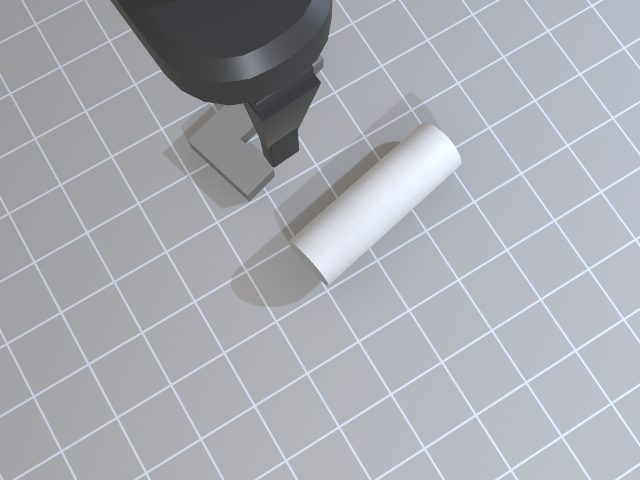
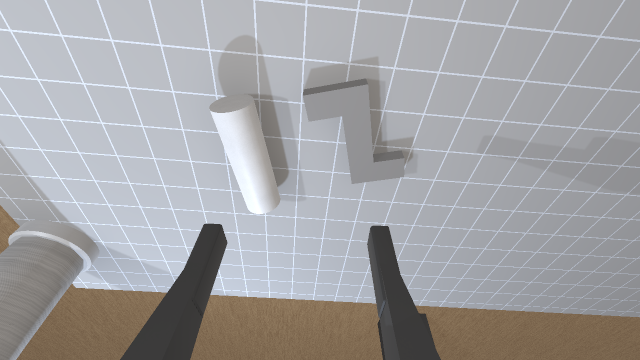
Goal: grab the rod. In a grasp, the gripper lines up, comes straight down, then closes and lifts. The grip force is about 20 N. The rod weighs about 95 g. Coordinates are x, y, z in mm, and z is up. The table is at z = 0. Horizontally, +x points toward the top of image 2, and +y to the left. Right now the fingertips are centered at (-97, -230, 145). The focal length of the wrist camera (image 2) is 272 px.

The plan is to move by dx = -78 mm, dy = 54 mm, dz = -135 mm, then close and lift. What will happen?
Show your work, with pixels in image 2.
Open fingertips: (226, 178) and (289, 179)
Their height above the table: 9 mm
Way in: clear.
The fingers overlap it by 26 mm from their tips.
Width at the pads: 35 mm
Once gripped, the pads press on it about 5° from head-on.
Weight: about 95 g
Center of mass: (249, 159), 30 mm horizontally from the middle of where it's gripped
The pads can hold that.
Answer: It's held firmly, and lifts cleanly.

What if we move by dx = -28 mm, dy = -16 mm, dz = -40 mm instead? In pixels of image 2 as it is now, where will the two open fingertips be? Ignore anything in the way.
(279, 213) and (381, 214)

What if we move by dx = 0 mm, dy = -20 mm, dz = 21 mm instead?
(262, 276) and (428, 278)

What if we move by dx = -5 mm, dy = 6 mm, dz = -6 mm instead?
(217, 230) and (351, 232)

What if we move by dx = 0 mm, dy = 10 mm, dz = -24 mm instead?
(218, 196) and (342, 197)
